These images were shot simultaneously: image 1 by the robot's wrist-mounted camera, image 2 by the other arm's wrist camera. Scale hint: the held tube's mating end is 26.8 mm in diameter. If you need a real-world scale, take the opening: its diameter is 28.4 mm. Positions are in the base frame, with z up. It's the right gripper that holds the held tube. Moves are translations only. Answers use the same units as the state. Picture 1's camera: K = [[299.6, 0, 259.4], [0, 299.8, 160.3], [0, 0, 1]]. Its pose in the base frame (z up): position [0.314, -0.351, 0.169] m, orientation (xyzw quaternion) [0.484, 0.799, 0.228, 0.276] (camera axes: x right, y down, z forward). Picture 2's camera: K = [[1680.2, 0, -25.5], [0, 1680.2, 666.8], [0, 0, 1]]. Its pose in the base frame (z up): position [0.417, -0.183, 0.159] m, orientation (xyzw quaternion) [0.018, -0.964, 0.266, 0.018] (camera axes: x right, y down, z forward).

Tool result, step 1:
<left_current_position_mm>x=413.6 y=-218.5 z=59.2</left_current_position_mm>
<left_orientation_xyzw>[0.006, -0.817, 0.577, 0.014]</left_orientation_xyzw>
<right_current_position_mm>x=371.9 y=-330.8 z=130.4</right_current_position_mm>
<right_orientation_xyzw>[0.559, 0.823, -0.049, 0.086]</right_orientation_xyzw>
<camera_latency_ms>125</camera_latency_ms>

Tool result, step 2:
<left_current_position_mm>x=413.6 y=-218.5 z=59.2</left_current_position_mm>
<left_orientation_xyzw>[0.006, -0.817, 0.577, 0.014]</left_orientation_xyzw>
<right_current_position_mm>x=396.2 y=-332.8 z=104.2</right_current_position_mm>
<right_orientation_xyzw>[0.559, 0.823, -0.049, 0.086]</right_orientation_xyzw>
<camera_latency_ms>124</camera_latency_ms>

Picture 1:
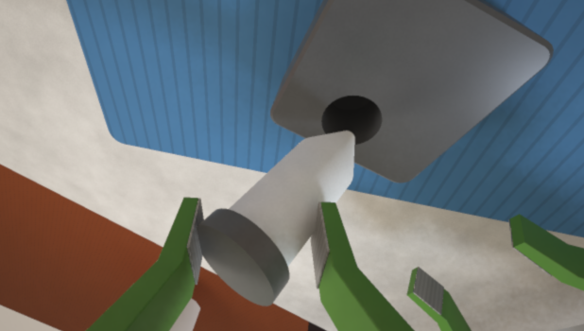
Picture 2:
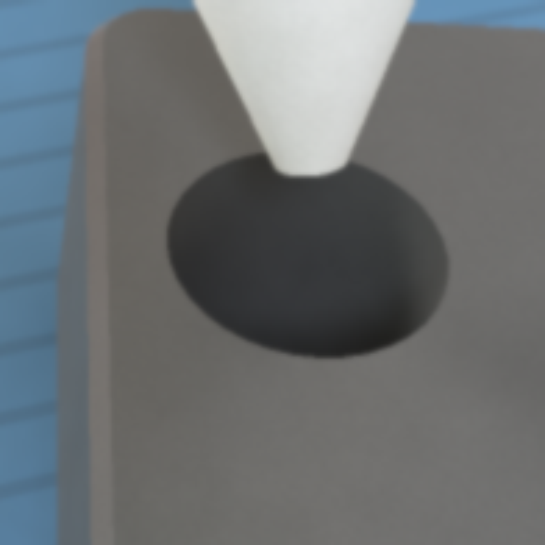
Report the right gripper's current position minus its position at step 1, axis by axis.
x=24.3 y=-2.0 z=-26.2
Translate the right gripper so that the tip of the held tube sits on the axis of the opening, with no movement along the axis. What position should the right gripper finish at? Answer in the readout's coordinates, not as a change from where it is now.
x=394.2 y=-332.4 z=104.2
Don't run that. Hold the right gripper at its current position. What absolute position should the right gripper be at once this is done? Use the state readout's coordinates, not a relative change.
x=396.2 y=-332.8 z=104.2
